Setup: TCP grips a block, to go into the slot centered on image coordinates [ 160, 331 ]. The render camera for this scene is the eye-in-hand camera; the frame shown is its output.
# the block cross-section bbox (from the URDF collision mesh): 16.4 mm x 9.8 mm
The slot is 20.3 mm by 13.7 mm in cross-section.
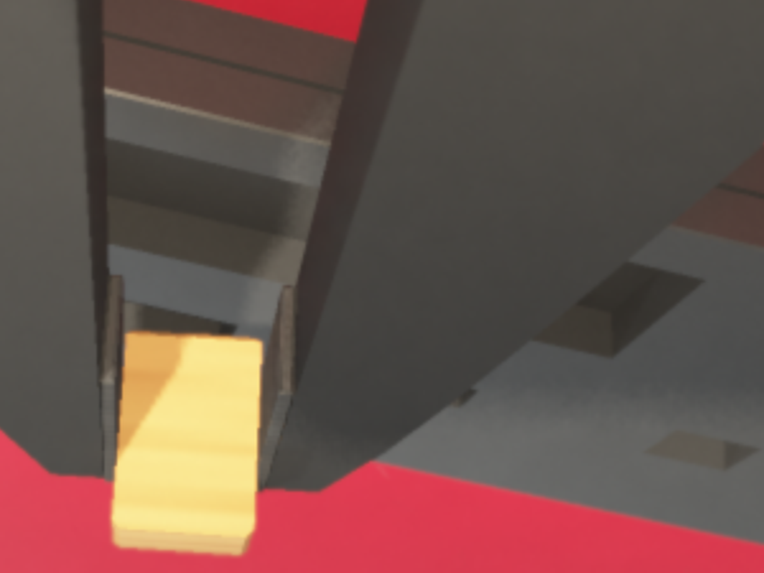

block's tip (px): [192, 347]
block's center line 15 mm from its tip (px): [185, 461]
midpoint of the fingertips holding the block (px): [186, 441]
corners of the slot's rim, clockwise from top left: [102, 295], [238, 325], [215, 365], [86, 336]
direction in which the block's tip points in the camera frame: [0.07, -0.93, 0.35]
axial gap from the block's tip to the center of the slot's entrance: 17 mm
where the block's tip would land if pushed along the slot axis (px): [208, 232]

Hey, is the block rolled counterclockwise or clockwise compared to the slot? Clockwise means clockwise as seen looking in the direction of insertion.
counterclockwise

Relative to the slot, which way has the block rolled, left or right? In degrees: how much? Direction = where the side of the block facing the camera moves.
11 degrees left

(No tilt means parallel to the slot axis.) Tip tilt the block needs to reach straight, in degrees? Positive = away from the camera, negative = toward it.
+4°

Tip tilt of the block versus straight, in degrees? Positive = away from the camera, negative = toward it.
-4°

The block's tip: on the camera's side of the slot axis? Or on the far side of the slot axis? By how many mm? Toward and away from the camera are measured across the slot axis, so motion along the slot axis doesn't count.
29 mm to the camera's side

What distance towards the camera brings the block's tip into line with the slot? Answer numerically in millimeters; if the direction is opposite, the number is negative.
-29
